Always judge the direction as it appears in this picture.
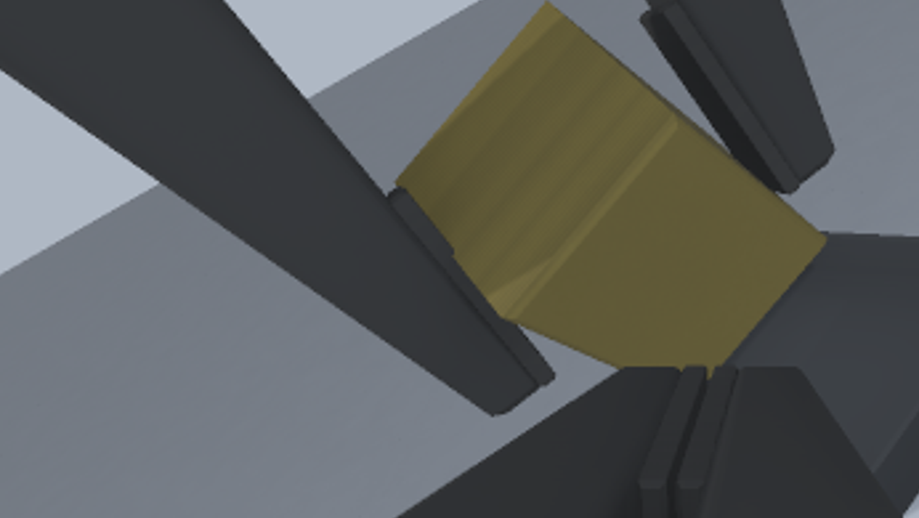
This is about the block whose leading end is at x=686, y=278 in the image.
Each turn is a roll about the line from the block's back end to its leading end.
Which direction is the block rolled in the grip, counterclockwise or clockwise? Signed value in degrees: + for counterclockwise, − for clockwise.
18.4
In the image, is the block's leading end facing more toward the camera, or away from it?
Toward
